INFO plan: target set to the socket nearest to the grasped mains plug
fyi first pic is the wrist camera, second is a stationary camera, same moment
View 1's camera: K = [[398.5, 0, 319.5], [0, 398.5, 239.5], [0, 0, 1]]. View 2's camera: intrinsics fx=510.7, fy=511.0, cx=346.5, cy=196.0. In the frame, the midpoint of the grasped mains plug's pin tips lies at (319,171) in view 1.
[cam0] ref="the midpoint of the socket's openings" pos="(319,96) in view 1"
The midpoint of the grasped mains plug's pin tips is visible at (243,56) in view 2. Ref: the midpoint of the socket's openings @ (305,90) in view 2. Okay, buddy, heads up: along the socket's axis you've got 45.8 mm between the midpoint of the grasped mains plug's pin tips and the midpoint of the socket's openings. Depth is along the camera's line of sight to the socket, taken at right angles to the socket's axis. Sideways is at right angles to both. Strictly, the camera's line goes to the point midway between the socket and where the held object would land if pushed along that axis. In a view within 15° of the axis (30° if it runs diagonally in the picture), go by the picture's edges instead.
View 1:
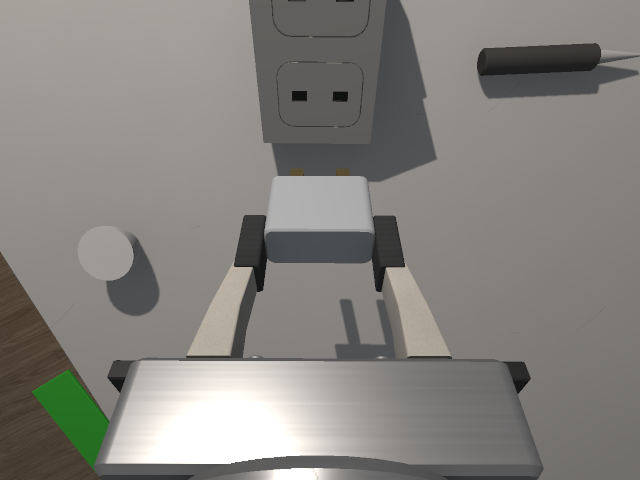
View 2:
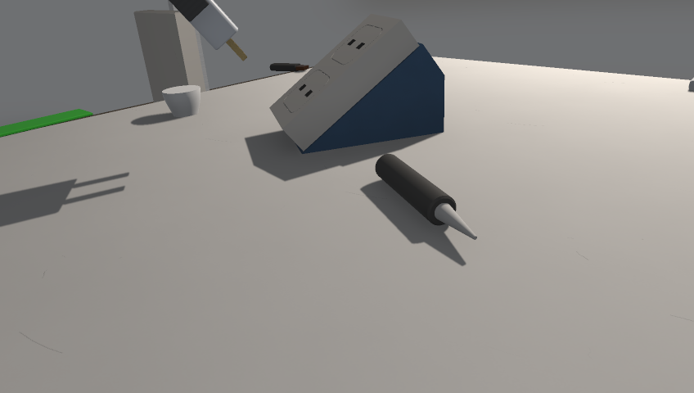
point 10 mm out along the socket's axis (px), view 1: (319,105)
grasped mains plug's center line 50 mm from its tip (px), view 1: (319,245)
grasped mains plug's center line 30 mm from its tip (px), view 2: (210,20)
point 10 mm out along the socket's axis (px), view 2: (296,79)
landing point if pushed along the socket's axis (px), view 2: (288,105)
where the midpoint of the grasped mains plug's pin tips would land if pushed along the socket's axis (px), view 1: (320,123)
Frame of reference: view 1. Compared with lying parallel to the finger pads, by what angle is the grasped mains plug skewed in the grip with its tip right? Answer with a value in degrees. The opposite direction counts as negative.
0
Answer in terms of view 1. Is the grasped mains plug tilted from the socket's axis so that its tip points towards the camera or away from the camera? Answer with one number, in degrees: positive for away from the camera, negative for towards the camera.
0
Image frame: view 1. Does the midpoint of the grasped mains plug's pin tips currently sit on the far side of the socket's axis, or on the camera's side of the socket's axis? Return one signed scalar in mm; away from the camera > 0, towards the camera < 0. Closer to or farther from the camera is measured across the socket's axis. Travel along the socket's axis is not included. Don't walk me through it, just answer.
16
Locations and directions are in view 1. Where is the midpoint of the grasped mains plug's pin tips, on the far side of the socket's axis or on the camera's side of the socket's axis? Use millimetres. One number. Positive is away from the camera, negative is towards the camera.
16
